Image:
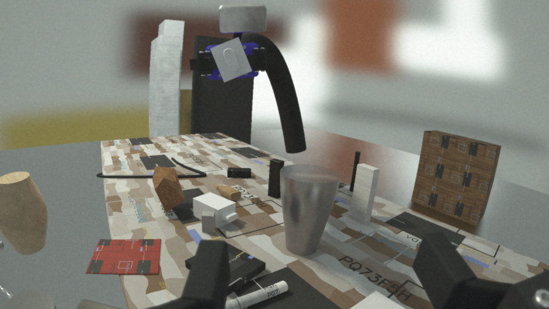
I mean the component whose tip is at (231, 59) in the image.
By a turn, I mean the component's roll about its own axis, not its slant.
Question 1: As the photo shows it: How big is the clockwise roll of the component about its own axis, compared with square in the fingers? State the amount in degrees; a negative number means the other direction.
-18.9
